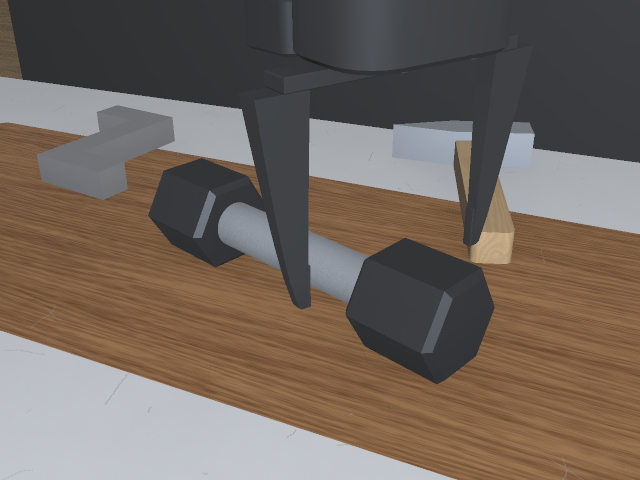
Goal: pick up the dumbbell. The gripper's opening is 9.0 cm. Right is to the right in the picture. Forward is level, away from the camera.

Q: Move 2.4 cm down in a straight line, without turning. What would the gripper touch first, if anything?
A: Nothing
